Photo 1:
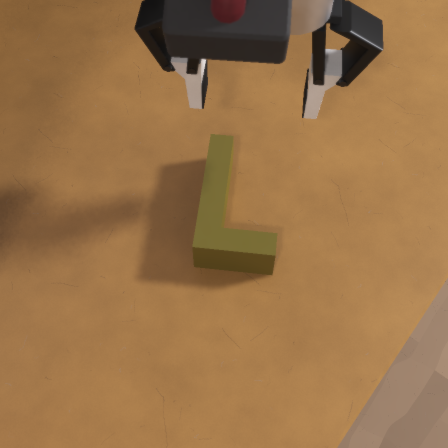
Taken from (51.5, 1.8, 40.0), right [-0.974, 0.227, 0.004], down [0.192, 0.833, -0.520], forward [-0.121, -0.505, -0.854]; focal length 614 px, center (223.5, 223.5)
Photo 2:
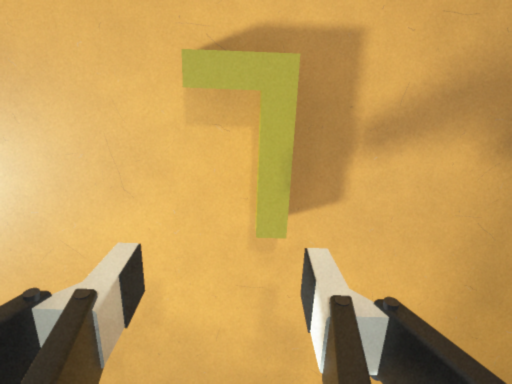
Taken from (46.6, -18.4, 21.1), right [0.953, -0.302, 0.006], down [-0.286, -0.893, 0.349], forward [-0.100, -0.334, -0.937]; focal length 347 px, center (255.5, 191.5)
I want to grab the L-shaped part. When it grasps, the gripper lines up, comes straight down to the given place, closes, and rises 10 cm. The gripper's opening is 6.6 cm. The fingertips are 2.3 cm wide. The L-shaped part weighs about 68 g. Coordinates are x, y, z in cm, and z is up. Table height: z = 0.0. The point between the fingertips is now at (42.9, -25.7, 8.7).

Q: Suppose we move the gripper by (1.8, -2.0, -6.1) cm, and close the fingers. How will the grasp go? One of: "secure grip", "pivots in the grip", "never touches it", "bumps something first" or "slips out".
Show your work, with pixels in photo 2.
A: Open fingertips: (215, 230) and (326, 233)
Their height above the table: 2.6 cm
Way in: clear.
The fingers overlap it by 0.4 cm from their tips.
Width at the pads: 1.7 cm
Once gripped, the pads press on it head-on.
Weight: about 68 g
Center of mass: (261, 126), 5.7 cm horizontally from the middle of where it's gripped
The pads can hold that.
Answer: secure grip

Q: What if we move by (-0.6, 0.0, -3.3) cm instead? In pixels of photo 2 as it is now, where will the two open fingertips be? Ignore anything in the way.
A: (151, 235) and (281, 238)

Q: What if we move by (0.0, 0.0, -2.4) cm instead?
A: (158, 240) and (295, 243)
